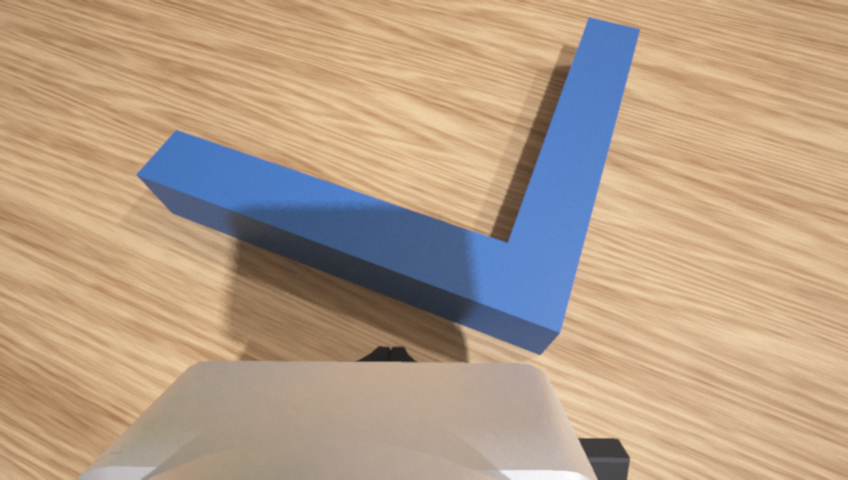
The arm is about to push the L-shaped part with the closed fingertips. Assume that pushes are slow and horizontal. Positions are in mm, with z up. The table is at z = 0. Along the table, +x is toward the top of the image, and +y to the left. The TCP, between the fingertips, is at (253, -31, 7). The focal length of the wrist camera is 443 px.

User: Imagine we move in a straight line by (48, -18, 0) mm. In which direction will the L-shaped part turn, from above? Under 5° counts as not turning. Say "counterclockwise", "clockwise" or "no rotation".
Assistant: no rotation

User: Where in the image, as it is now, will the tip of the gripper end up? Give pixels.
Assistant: (449, 214)

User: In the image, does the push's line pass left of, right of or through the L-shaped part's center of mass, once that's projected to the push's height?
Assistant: Through it
